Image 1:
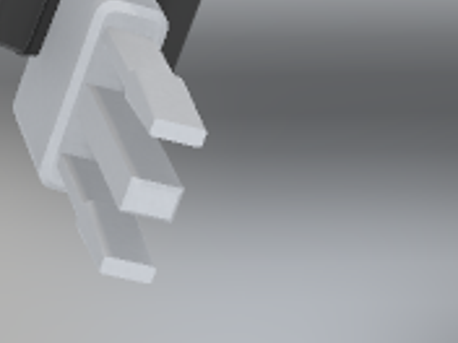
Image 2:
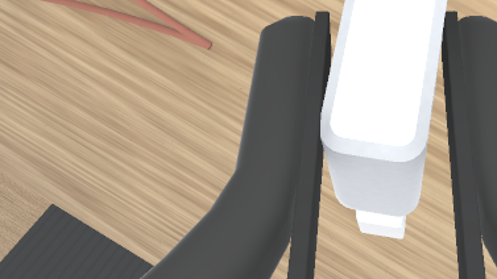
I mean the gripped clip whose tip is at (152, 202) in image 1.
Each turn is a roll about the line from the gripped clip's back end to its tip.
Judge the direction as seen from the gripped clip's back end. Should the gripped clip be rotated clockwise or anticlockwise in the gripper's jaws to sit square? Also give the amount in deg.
9 degrees anticlockwise

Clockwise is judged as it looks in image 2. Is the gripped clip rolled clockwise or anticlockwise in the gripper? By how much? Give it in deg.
9 degrees clockwise

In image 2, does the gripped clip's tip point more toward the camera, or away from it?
away

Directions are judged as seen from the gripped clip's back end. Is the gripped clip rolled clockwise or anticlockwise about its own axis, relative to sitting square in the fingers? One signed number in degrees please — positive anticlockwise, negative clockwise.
-9
